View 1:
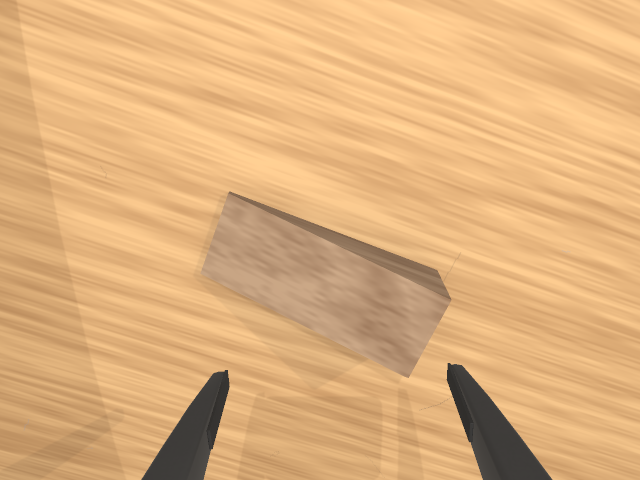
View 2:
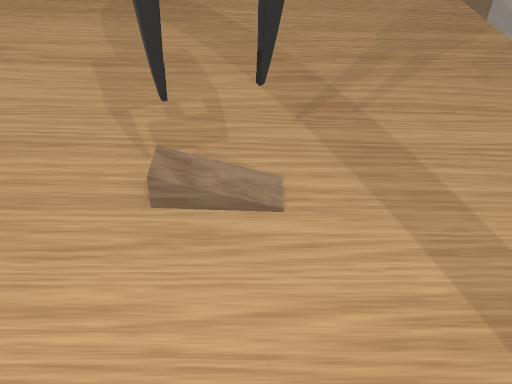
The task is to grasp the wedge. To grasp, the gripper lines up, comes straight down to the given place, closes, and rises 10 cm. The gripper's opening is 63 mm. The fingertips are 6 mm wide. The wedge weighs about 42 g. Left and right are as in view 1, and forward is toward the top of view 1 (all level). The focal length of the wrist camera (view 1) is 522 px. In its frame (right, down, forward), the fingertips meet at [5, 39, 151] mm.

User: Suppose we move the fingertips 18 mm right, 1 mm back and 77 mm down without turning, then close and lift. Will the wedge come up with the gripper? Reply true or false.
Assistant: false

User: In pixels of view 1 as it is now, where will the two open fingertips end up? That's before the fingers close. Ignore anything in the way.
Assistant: [301, 271] and [449, 266]

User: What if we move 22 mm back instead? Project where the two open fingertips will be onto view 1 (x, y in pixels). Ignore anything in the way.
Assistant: [233, 438] and [440, 433]

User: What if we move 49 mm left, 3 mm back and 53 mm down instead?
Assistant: [127, 299] and [289, 294]
